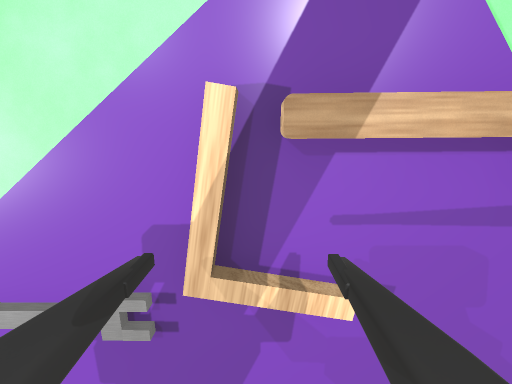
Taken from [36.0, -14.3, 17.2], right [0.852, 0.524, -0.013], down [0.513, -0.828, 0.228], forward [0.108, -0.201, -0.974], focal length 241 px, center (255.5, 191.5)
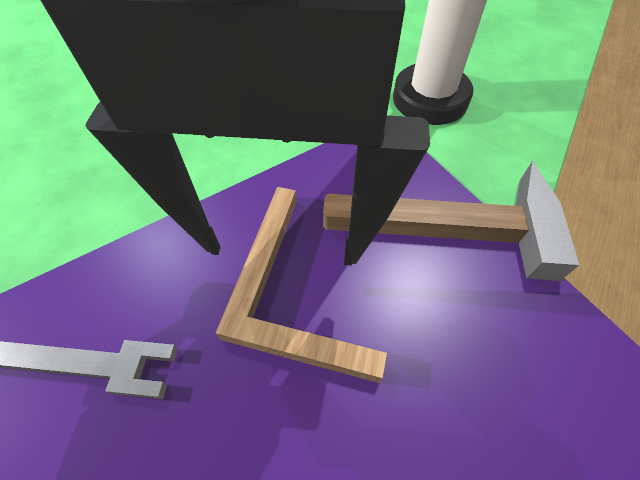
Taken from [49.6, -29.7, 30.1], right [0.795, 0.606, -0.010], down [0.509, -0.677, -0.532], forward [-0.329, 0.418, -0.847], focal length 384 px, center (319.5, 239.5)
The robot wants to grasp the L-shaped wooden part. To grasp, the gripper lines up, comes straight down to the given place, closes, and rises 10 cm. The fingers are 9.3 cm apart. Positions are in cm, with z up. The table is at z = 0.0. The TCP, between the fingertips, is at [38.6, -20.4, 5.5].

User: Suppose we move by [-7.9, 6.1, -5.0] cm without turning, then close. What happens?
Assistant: It's held firmly, and lifts cleanly.

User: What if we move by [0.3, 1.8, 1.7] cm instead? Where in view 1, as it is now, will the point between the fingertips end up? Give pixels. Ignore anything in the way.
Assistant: [263, 250]

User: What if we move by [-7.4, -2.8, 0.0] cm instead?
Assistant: [93, 233]

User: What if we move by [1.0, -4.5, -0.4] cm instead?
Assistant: [217, 323]
